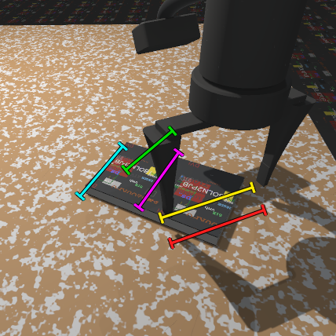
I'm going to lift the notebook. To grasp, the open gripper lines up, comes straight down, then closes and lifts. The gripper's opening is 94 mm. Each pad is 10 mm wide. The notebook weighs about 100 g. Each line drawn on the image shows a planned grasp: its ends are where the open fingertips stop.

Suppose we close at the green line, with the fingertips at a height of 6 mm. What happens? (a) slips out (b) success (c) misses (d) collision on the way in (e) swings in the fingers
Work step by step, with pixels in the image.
Open fingertips: (125, 170) and (172, 130)
Way in: a finger hits the notebook at (129, 168).
Answer: d
